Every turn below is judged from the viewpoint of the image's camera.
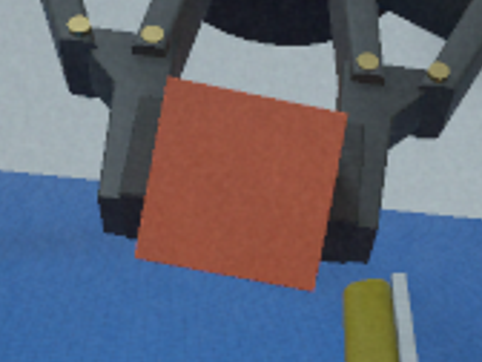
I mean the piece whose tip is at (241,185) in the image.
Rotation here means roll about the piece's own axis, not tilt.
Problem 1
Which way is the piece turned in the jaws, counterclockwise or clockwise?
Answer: Clockwise
